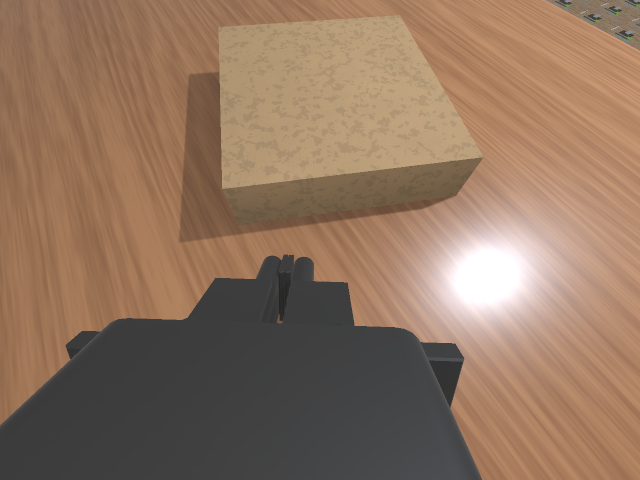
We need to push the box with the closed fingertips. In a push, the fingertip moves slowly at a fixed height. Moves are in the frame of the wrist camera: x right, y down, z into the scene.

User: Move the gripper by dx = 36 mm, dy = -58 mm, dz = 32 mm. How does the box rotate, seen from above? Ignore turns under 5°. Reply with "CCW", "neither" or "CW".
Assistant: CCW
